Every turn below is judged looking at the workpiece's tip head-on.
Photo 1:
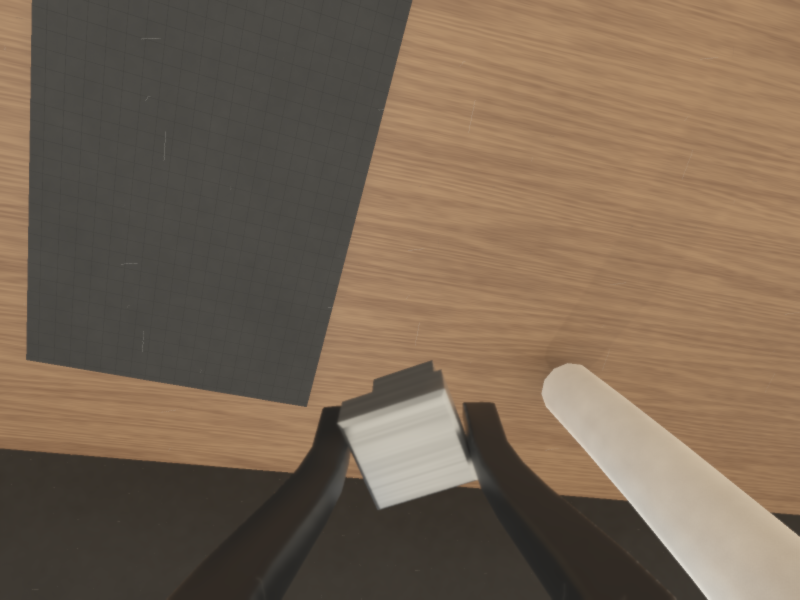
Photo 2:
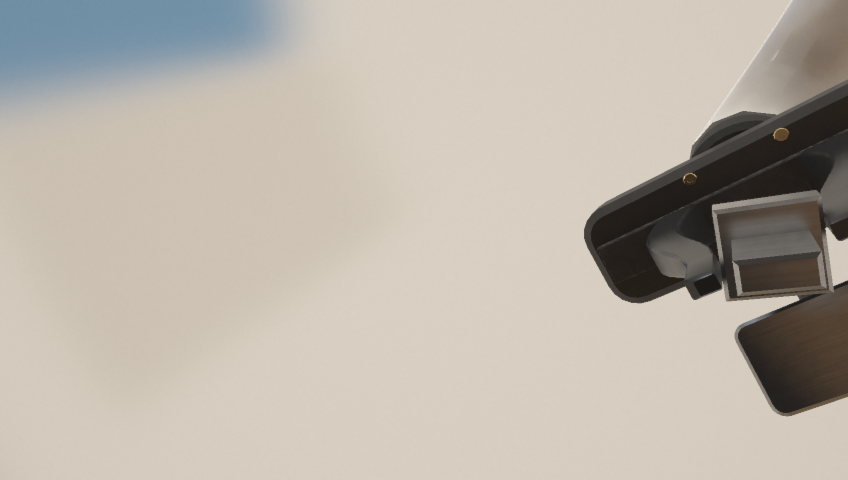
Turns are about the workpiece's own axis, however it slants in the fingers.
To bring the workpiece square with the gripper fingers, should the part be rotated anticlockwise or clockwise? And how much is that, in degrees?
Anticlockwise, 18°

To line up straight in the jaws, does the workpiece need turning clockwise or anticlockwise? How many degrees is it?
Anticlockwise, 18°
